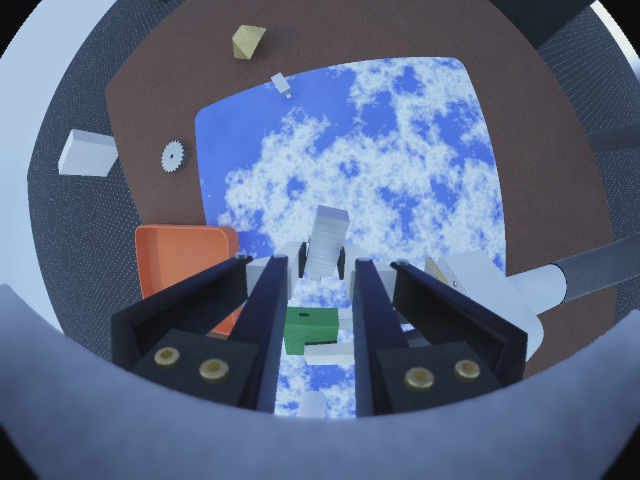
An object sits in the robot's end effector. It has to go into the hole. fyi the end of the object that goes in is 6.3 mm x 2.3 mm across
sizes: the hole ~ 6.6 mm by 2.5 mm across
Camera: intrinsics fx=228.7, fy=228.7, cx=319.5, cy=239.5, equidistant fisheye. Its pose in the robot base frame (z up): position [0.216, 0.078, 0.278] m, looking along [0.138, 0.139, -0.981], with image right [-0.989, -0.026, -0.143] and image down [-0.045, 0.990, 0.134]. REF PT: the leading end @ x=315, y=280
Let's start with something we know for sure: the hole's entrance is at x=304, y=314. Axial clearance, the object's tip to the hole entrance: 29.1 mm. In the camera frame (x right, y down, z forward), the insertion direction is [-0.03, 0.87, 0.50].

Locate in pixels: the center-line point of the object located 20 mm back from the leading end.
x=323, y=251

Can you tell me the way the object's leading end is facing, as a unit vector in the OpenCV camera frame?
[-0.21, 0.84, 0.49]

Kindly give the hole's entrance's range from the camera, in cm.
15.0 cm

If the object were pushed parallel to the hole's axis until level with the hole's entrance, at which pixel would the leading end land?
x=314, y=314

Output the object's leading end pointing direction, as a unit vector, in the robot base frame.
[0.24, 0.91, -0.34]

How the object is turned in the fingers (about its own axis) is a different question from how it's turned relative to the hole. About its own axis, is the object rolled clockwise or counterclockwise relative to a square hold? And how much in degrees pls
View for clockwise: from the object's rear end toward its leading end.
Hard to tell from this view: probably between 29.0 degrees clockwise and 4.0 degrees counterclockwise. A closer look or another angle would help.

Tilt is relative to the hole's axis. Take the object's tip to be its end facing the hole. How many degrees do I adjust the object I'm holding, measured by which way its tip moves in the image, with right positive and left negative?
10.6°

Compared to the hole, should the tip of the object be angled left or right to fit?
Right.

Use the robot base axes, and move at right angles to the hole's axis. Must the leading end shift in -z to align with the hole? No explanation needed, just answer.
No

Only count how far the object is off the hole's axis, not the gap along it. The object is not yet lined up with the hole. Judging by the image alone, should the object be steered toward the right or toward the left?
Toward the left

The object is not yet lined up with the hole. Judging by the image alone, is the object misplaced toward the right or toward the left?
Toward the right

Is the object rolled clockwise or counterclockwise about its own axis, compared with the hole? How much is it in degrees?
Unclear from this view: somewhere between 14.0 degrees clockwise and 18.0 degrees counterclockwise. I'd look again from closer, or from another side.

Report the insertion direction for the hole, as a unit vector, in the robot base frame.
[0.06, 0.93, -0.37]
